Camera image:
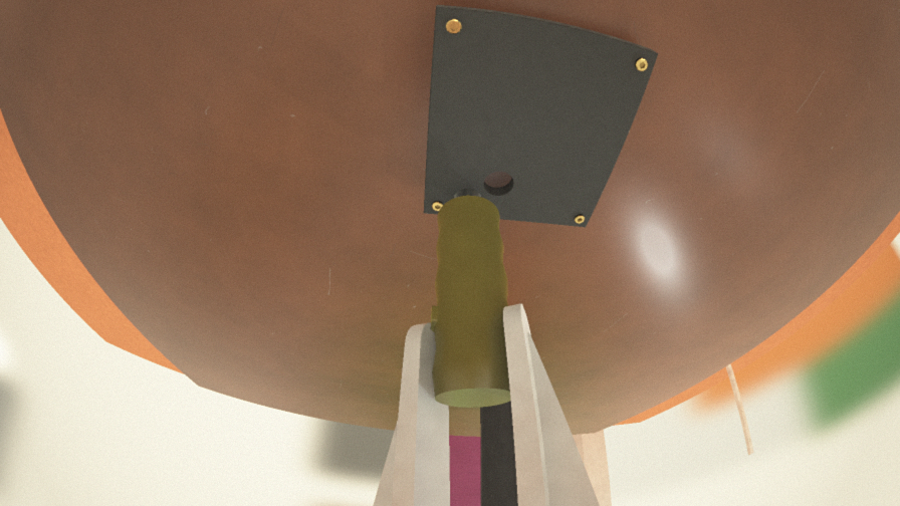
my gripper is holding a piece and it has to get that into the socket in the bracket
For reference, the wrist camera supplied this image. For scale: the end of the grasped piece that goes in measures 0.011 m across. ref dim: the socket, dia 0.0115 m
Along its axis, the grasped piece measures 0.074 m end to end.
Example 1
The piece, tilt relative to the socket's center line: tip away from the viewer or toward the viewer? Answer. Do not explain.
Toward
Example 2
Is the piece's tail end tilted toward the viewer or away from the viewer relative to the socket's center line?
Away
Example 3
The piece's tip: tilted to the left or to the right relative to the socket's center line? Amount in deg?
1 degree left
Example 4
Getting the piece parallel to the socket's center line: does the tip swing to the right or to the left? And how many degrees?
1 degree right
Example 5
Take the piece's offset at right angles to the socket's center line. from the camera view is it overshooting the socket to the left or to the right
to the left
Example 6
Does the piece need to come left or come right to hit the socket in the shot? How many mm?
Right, 12 mm
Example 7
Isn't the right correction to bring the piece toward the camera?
Yes
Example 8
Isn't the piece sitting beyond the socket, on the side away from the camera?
Yes
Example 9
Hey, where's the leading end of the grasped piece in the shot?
(467,198)
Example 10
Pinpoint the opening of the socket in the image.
(498,183)
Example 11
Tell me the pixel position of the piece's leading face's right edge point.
(481,197)
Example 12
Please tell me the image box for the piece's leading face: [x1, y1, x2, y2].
[453, 188, 481, 208]
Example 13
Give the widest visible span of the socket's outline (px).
30
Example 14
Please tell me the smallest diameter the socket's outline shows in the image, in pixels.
24
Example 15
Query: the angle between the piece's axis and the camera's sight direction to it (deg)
42
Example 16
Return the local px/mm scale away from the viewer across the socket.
2.1
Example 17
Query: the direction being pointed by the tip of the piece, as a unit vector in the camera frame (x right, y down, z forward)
[0.01, -0.77, 0.64]
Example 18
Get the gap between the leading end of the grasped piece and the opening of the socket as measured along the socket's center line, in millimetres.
2
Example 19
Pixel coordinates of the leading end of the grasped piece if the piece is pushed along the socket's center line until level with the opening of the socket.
(467,195)
